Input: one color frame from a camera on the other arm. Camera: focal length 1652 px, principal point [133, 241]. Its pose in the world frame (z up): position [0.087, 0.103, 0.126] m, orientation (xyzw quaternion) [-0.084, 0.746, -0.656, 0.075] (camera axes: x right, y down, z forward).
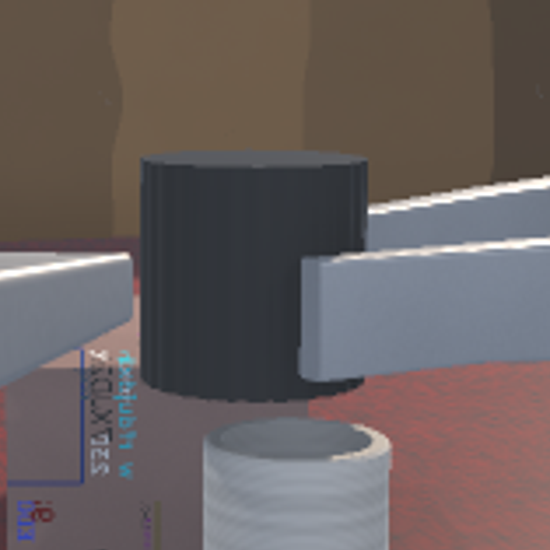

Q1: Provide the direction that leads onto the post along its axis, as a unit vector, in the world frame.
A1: [0.00, 0.00, -1.00]
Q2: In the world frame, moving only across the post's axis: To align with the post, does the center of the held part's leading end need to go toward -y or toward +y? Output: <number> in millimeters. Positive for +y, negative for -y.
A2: -1.3
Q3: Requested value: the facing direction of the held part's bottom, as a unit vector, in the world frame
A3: [0.00, 0.00, -1.00]
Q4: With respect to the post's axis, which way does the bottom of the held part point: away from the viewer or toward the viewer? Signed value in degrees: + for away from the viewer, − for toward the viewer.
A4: 0.0
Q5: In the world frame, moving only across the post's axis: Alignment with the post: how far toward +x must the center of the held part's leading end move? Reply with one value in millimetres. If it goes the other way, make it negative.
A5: -6.3
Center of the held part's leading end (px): [251, 377]
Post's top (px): [296, 438]
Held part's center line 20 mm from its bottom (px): [252, 237]
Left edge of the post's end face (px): [207, 436]
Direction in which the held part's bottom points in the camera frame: [0.00, 0.99, 0.13]
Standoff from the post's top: 8.7 mm
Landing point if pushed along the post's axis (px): [251, 438]
